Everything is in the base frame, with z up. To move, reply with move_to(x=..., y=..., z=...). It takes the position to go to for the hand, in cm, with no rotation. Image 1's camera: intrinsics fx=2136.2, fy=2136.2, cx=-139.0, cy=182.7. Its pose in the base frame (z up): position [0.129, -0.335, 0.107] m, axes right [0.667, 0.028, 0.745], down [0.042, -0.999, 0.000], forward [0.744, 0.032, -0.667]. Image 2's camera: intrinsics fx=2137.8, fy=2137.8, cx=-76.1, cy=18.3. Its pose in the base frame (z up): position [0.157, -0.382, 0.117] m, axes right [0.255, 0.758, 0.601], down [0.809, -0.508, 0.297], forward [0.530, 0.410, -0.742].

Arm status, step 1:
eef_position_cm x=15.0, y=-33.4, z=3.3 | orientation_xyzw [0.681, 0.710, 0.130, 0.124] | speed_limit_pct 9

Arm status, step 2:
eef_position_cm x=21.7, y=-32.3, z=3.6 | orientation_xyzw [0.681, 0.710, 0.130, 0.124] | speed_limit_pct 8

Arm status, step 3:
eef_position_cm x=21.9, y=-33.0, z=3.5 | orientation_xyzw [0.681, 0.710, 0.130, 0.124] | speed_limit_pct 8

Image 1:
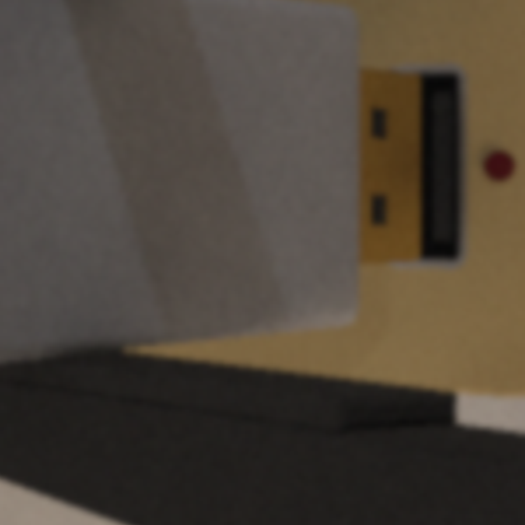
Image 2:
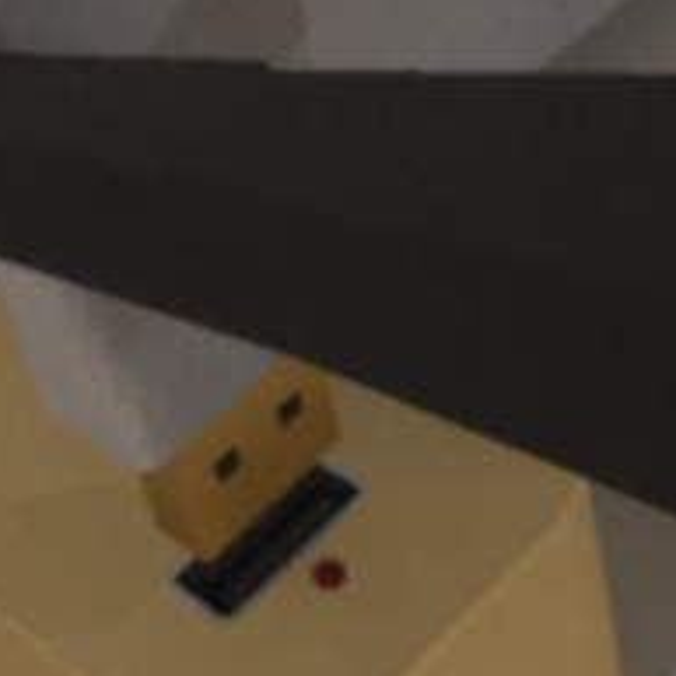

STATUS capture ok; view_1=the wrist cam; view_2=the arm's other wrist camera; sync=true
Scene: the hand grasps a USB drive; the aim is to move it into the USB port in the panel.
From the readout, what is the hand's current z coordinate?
3.5 cm
